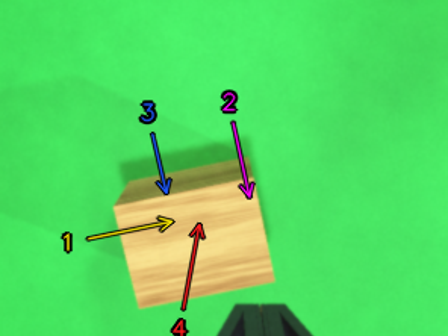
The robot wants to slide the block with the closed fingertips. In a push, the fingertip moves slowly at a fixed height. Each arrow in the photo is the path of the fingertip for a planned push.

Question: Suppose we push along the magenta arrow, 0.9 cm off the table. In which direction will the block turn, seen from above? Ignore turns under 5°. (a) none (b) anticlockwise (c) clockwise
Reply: c
